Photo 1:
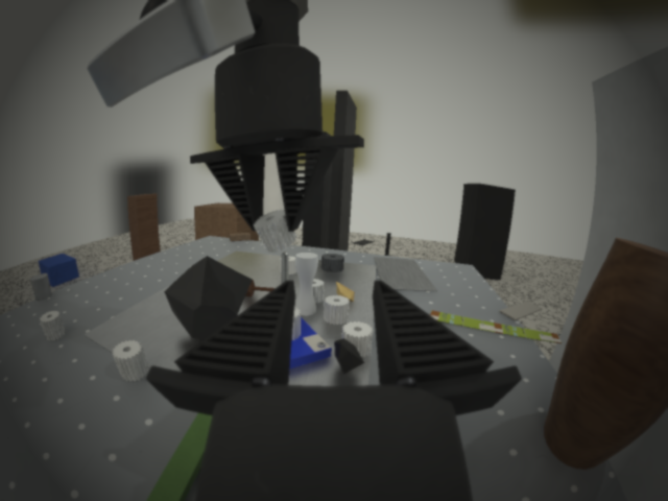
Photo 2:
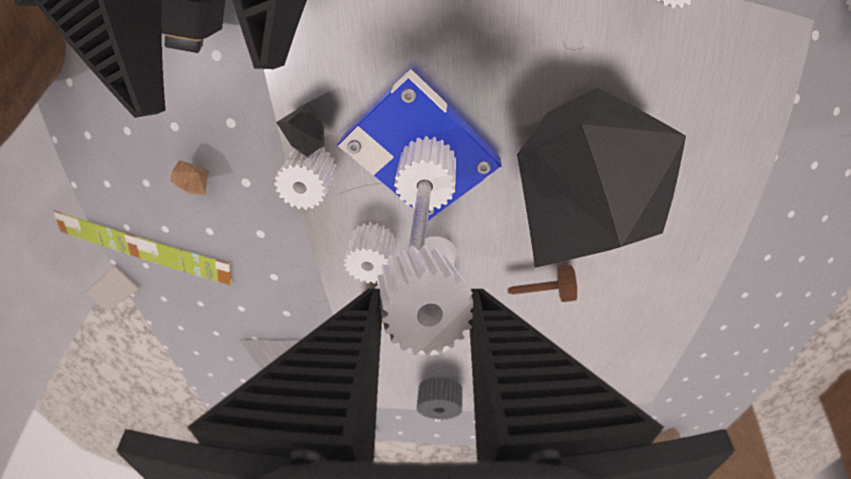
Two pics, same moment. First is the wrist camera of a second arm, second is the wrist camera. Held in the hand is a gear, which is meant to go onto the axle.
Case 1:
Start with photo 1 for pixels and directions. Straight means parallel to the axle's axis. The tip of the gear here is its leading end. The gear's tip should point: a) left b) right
a
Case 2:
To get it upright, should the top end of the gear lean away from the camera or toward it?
away
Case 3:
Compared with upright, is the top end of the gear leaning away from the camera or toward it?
toward
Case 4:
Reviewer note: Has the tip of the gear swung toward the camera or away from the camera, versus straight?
The tip has swung 16° away from the camera.
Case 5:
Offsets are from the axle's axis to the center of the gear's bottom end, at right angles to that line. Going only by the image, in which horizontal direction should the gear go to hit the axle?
Rightward
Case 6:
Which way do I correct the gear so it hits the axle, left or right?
right
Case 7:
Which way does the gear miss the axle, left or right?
left
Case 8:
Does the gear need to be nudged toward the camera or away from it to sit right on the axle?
Away from it
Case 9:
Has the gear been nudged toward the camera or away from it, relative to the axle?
Toward it
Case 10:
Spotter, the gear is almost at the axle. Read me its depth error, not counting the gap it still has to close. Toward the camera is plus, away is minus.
+1.8 mm
